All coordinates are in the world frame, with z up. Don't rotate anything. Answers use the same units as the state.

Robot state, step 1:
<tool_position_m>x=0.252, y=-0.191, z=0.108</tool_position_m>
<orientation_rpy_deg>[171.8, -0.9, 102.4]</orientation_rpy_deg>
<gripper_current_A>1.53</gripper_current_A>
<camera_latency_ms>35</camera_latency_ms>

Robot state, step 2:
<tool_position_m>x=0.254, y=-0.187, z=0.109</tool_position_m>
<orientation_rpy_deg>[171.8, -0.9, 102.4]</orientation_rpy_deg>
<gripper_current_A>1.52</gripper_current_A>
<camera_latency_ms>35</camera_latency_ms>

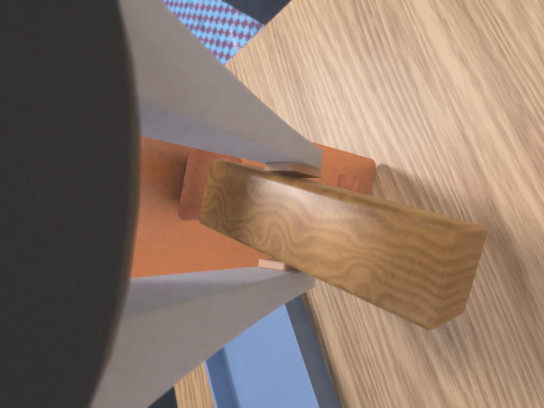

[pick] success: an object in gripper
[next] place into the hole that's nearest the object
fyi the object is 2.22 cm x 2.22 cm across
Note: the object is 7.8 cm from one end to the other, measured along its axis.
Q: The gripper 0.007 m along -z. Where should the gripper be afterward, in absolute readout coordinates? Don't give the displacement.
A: x=0.254, y=-0.187, z=0.102
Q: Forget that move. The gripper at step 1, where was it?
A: x=0.252, y=-0.191, z=0.108
